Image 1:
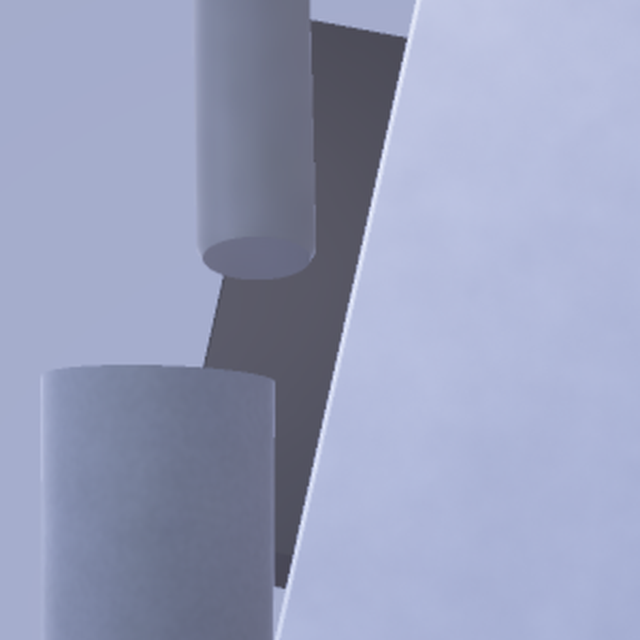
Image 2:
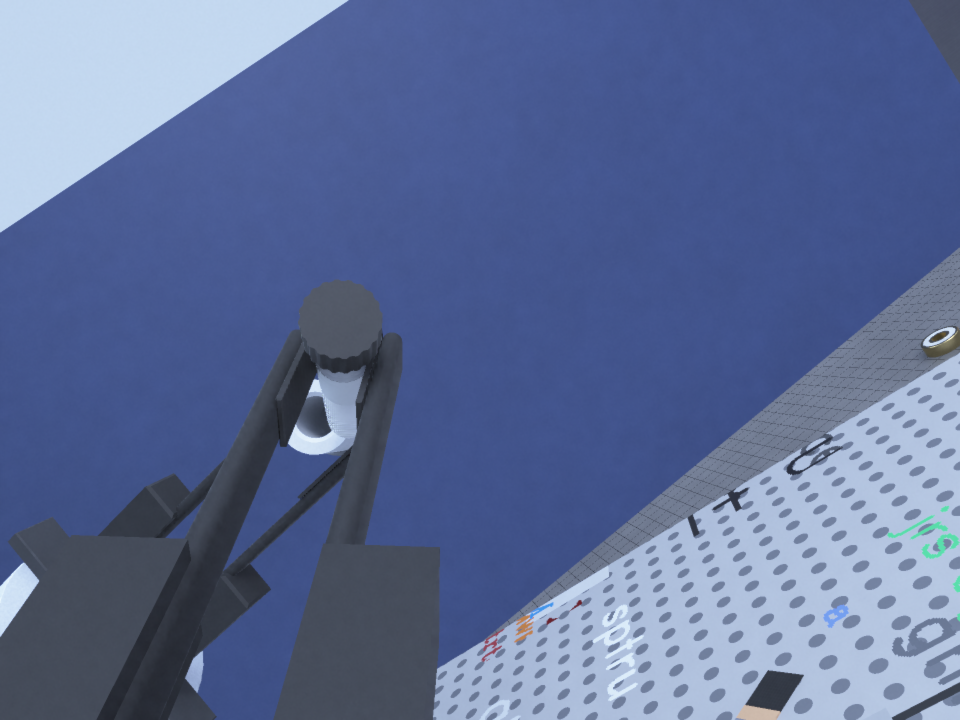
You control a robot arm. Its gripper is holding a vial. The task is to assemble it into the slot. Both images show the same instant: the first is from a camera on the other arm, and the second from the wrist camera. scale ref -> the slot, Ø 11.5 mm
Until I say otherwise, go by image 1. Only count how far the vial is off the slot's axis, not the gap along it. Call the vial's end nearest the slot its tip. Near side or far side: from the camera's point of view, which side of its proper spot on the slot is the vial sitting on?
Far side
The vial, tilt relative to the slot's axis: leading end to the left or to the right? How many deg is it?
right, 1°
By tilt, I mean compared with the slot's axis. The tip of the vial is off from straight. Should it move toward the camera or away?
away
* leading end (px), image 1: (256, 258)
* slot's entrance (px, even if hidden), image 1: (159, 380)
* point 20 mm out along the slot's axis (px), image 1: (159, 147)
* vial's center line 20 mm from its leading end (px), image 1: (252, 54)
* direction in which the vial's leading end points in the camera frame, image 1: [0.03, 0.99, -0.15]
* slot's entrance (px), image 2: (315, 417)
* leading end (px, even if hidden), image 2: (349, 417)
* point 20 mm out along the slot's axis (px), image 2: (299, 415)
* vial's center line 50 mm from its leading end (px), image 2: (345, 370)
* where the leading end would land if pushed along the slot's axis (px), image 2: (356, 418)
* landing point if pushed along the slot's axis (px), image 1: (255, 391)
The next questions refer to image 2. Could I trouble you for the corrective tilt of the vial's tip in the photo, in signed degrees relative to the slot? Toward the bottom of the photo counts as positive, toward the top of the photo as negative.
-10°
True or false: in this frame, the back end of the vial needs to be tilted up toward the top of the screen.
False
